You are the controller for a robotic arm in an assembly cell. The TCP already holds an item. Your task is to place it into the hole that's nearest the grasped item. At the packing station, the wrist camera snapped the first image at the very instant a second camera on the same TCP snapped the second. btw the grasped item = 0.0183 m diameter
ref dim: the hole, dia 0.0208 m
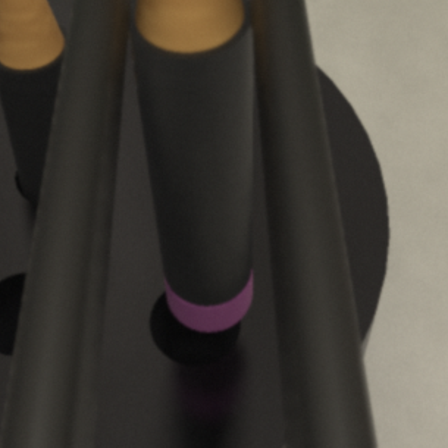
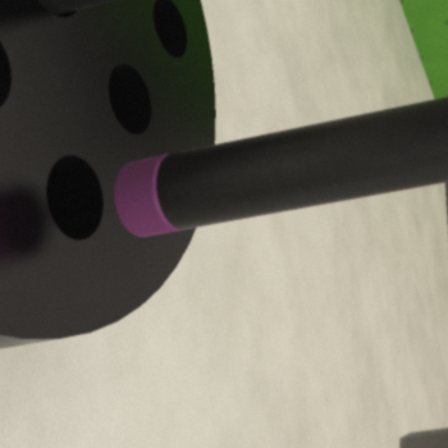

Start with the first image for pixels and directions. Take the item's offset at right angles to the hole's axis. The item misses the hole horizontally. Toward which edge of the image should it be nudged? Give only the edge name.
left
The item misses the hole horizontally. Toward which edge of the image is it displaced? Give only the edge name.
right
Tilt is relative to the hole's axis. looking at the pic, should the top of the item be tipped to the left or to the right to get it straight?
right
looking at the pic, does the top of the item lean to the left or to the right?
left
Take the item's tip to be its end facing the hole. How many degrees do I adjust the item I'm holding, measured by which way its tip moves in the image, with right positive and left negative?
-2°
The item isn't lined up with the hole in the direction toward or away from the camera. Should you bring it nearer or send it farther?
Farther
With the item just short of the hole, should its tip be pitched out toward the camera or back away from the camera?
Out toward the camera
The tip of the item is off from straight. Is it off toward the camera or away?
away
